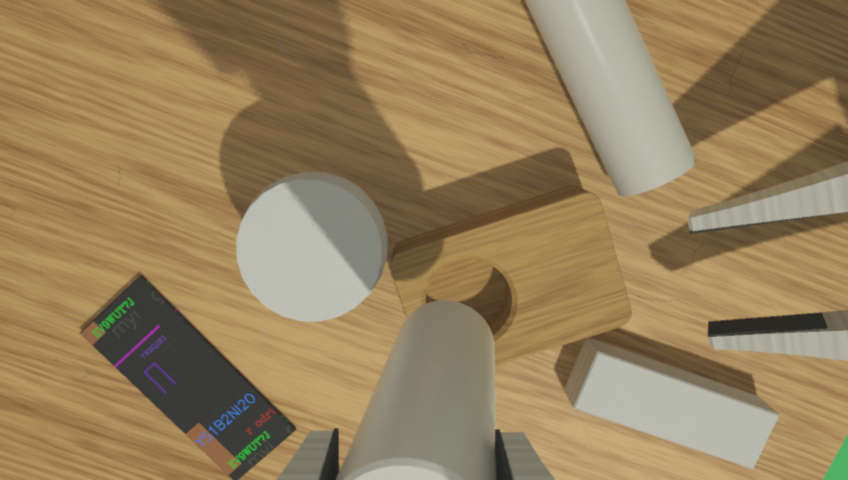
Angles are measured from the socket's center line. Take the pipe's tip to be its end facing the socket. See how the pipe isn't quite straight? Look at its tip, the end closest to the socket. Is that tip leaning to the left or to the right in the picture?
Right

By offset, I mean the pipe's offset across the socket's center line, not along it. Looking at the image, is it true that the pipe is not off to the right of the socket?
Yes

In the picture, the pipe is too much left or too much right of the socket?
Too much left

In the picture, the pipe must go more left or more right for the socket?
More right
